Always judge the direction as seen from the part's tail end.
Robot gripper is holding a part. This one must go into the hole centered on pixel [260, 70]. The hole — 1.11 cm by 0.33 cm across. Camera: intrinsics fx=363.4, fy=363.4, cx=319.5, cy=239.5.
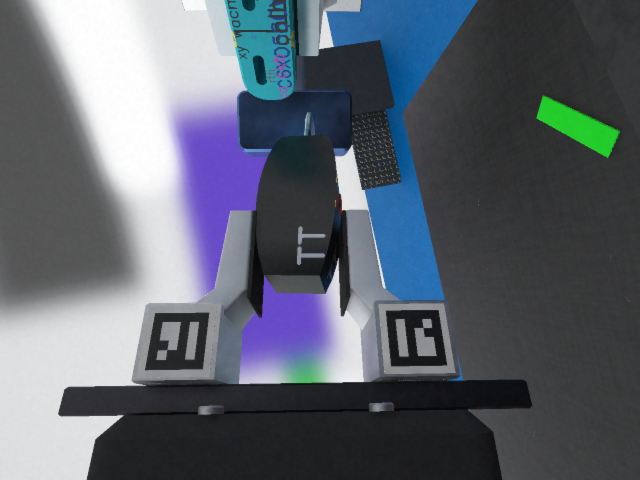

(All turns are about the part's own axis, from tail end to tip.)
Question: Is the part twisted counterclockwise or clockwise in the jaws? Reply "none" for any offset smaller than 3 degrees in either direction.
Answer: counterclockwise
